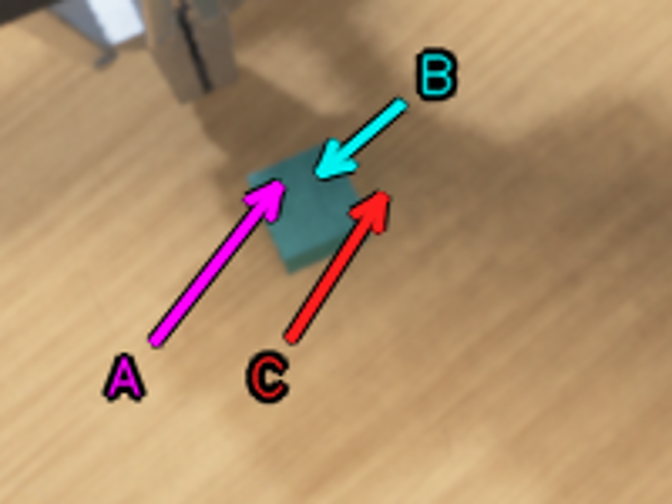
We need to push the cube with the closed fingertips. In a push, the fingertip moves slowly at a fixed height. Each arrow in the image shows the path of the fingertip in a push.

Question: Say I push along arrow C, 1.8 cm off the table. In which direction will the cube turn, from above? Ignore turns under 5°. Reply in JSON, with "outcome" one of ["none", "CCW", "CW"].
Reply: {"outcome": "CCW"}

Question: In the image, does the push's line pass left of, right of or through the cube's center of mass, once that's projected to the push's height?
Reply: Right of it

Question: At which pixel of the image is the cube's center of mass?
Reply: [309, 209]

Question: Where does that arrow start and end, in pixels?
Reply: From [291, 337] to [381, 198]
